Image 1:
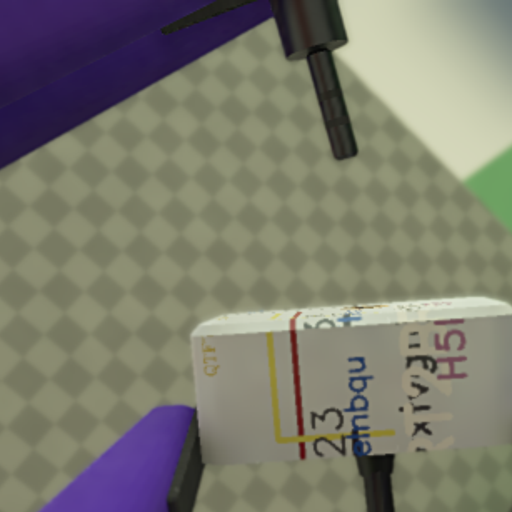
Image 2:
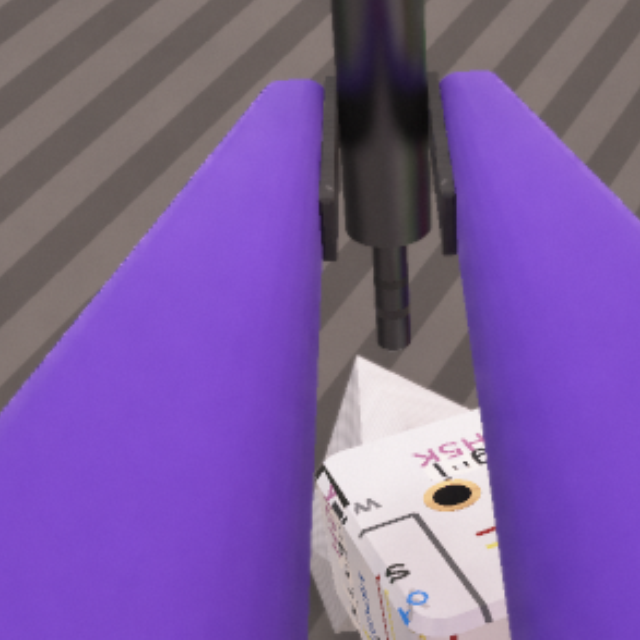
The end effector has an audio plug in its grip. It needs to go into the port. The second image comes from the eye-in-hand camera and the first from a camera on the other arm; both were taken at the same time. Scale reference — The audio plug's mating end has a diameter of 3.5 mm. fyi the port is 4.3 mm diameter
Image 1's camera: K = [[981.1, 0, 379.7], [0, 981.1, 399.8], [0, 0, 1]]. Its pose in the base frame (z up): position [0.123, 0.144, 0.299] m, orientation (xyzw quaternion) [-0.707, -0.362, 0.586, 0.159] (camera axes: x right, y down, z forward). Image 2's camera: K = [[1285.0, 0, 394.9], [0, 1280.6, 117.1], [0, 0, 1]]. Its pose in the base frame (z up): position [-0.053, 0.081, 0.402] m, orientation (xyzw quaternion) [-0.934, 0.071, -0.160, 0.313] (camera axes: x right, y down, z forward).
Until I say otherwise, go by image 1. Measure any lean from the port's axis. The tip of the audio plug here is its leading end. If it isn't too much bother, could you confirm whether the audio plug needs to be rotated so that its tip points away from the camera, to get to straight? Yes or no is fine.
No

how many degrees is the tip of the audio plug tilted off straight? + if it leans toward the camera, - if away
-2.5°

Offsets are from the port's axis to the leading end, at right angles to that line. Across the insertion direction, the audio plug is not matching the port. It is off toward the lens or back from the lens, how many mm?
Back from the lens, 3.9 mm.

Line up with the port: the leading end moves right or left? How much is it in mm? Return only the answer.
right, 0.9 mm

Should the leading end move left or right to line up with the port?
right

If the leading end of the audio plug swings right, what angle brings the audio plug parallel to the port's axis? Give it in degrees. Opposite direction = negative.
-11.7

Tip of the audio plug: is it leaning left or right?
Right.

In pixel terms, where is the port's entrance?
[364, 307]

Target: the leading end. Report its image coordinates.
[347, 159]

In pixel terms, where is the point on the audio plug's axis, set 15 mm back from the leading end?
[315, 42]

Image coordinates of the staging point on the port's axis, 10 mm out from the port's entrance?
[359, 229]

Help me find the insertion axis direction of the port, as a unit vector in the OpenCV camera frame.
[0.07, 0.99, 0.14]

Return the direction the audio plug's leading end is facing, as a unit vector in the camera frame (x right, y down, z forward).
[0.27, 0.95, 0.18]

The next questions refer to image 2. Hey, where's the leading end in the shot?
[394, 344]

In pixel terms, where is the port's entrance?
[452, 495]

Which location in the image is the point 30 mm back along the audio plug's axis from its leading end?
[381, 76]

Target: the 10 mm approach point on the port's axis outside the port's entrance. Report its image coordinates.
[438, 411]

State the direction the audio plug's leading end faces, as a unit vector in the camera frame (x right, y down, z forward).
[0.04, 0.91, 0.41]

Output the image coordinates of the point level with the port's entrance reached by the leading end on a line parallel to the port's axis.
[421, 510]

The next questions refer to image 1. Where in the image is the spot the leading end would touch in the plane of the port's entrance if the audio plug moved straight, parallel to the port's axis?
[357, 306]

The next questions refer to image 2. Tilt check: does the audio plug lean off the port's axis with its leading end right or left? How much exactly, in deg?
left, 5.6 deg

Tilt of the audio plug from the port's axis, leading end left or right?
left
